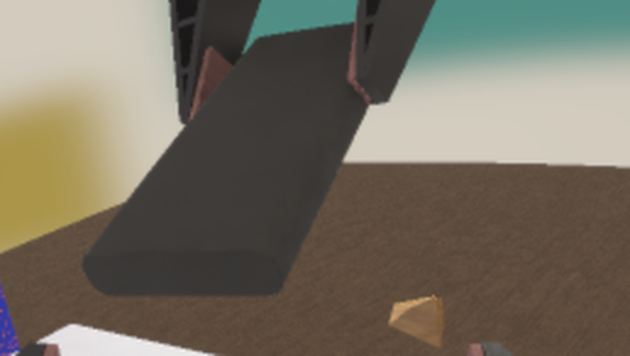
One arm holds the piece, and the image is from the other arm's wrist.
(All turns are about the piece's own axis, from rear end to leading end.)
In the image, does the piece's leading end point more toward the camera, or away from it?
Toward
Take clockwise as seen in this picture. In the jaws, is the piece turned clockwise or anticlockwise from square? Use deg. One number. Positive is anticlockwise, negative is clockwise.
-8
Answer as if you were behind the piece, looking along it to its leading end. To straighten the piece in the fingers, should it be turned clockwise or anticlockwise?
Clockwise
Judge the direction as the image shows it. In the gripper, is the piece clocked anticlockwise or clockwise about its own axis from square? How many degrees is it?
8° clockwise
